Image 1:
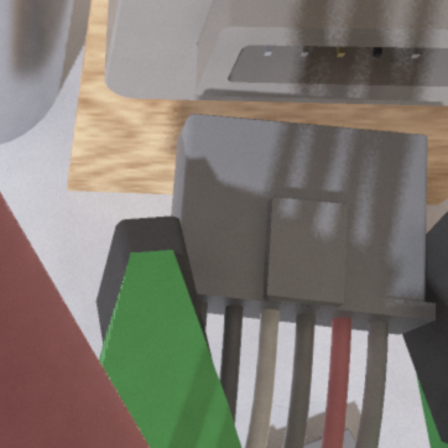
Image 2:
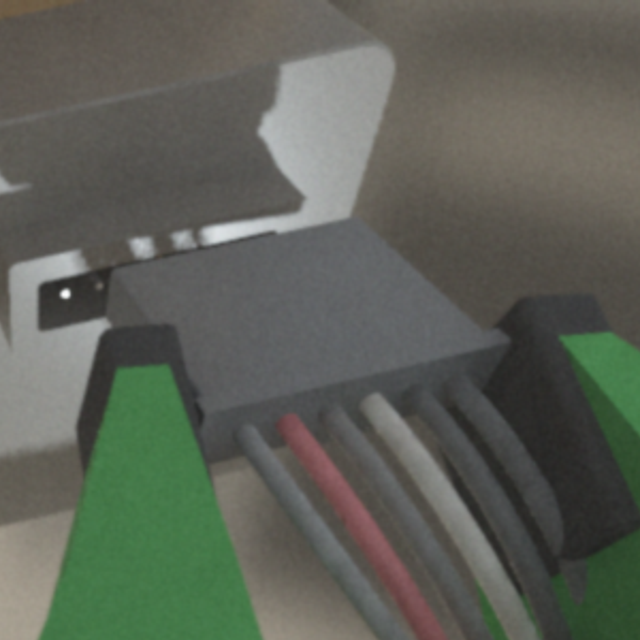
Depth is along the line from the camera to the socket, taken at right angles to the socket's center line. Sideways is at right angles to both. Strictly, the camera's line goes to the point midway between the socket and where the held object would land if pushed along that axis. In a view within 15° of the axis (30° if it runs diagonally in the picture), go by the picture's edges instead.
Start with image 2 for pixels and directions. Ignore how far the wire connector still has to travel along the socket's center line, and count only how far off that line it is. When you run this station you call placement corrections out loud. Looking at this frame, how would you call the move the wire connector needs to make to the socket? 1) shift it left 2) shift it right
1
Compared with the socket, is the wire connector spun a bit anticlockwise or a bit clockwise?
clockwise
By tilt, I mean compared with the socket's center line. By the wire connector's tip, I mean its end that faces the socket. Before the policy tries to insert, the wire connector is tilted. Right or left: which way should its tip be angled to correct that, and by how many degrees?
Right, 2 degrees
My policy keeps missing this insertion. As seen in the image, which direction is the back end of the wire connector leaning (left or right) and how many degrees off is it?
Right, 2 degrees
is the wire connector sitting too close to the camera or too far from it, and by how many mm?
too close to the camera, 1.3 mm
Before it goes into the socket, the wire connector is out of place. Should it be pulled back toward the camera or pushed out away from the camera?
Pushed out
